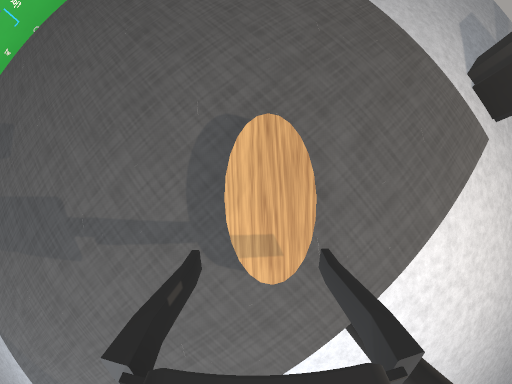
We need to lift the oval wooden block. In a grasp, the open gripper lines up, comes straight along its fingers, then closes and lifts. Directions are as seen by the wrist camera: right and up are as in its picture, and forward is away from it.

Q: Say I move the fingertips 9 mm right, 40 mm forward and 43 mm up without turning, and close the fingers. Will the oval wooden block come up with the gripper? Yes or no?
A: Yes

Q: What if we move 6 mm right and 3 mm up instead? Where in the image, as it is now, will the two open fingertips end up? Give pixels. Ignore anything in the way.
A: (208, 256) and (327, 254)

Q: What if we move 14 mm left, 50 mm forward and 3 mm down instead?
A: (198, 247) and (290, 247)

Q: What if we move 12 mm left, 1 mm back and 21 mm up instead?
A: (182, 230) and (304, 230)

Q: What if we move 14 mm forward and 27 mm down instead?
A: (206, 287) and (313, 285)
